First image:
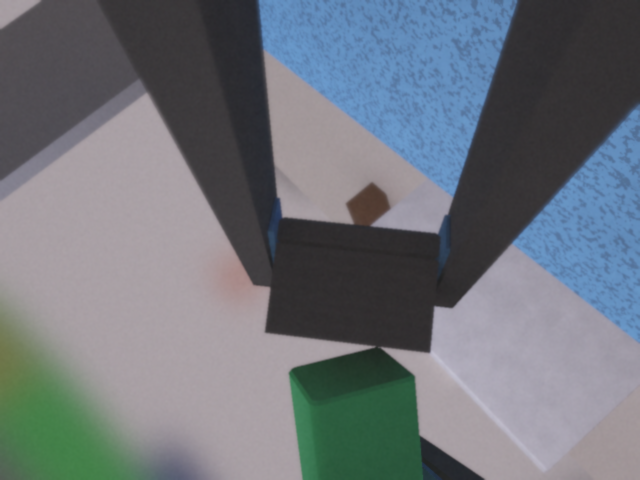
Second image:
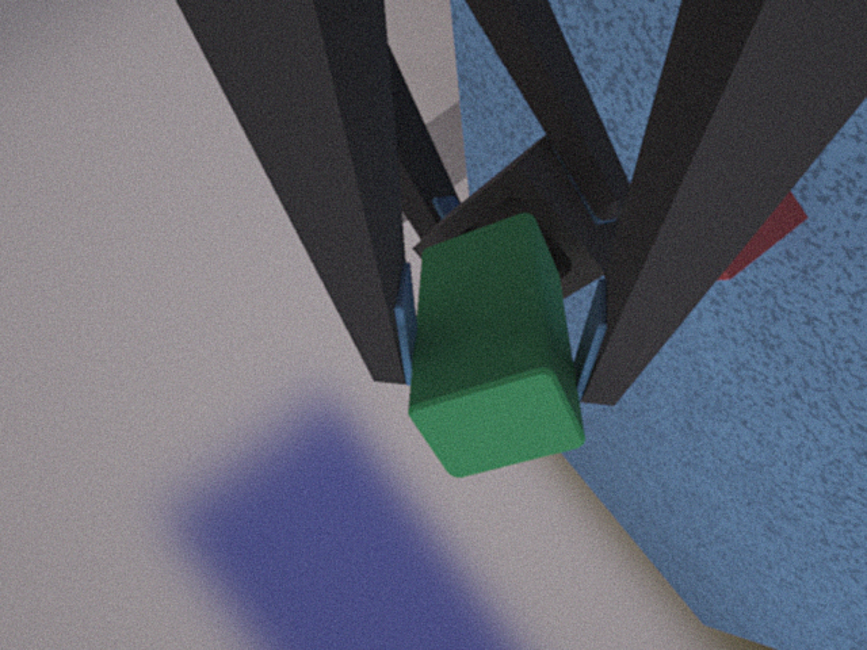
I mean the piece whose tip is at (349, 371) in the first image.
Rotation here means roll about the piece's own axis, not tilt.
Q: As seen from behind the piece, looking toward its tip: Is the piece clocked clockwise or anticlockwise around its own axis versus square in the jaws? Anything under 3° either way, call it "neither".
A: Anticlockwise
